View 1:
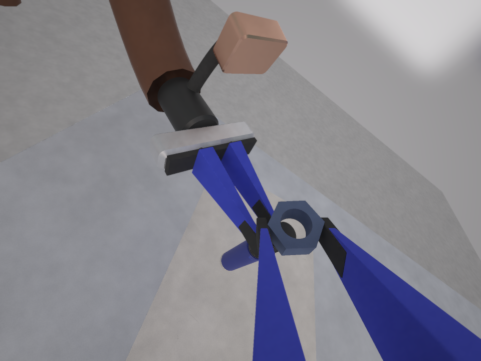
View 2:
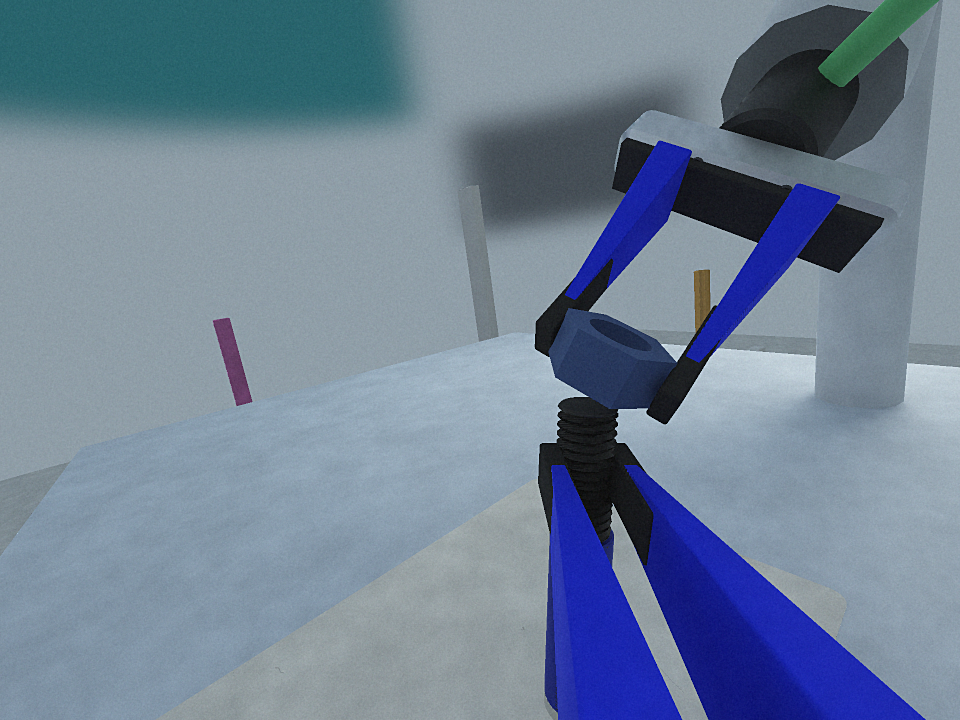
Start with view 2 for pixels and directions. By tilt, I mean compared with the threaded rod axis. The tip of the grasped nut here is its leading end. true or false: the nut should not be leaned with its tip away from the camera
true

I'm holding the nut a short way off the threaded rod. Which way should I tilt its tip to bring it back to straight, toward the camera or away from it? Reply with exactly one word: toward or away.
toward

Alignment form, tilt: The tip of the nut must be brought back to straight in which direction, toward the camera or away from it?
The tip must be brought back 9° toward the camera.

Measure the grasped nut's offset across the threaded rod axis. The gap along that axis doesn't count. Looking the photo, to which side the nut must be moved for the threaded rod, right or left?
Left

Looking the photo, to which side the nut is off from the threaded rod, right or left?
Right

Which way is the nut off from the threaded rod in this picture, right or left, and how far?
Right, 2.2 mm

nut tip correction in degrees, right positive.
23

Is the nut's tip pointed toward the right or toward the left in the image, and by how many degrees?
Toward the left, 23°
